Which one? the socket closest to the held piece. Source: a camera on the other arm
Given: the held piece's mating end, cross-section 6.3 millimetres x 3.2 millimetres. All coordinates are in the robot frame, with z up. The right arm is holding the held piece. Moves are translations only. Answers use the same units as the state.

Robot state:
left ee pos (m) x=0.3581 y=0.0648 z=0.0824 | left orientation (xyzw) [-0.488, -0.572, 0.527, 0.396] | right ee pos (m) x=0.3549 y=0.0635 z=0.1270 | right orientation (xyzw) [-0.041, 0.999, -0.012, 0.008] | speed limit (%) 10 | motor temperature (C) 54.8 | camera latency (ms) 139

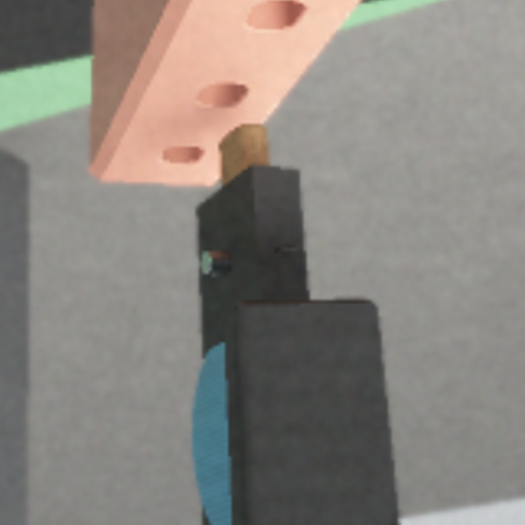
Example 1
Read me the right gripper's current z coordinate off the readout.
0.1270 m

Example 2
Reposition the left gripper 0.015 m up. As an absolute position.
x=0.3581 y=0.0648 z=0.0974

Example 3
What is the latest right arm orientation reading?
[-0.041, 0.999, -0.012, 0.008]
